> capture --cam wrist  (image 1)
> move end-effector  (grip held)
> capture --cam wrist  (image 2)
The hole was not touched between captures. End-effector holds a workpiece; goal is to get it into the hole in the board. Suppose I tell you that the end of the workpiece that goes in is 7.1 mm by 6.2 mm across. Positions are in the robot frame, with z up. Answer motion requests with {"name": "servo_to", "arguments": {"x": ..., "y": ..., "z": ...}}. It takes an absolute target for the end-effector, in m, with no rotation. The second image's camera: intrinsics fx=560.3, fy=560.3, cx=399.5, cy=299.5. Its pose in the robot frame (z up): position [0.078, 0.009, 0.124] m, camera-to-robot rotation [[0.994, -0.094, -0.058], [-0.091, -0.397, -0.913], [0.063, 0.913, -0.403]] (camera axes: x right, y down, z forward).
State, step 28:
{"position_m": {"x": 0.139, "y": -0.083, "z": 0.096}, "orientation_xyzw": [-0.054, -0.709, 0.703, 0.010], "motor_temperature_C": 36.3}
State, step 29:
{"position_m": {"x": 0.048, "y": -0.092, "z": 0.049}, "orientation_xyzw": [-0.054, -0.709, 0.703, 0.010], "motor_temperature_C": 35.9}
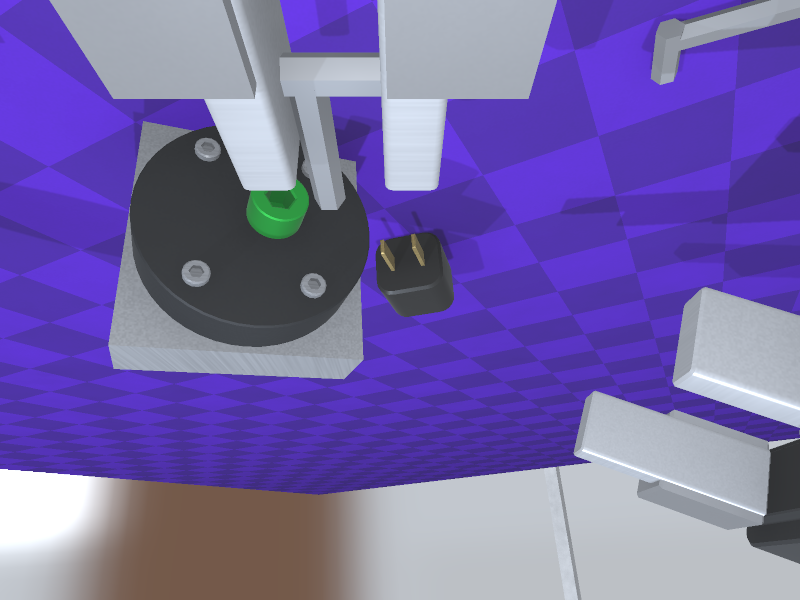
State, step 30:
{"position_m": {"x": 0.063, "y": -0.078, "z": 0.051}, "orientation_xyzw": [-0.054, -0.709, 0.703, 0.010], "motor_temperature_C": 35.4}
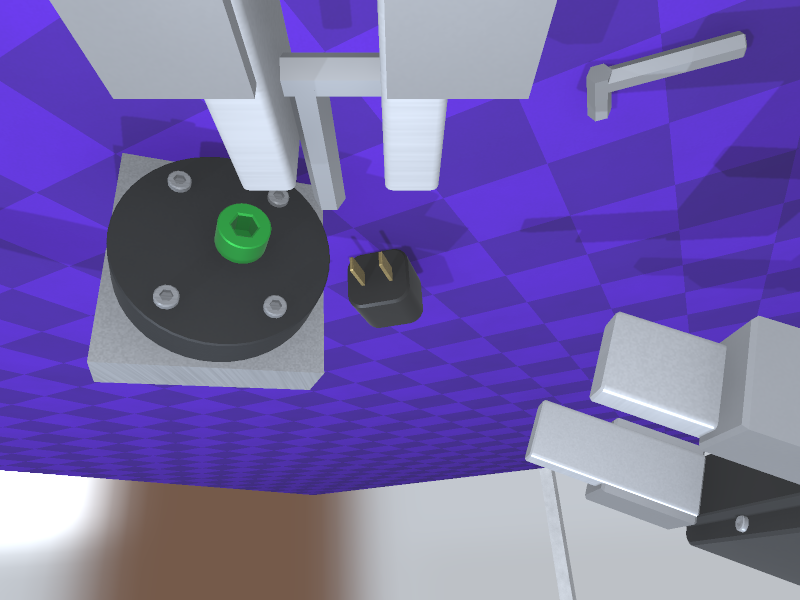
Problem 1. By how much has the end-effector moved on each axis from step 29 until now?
{"x": 0.015, "y": 0.014, "z": 0.002}

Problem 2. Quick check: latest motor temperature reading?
35.4 C

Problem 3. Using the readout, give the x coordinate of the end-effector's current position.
0.063

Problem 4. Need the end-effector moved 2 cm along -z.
{"name": "servo_to", "arguments": {"x": 0.063, "y": -0.078, "z": 0.031}}
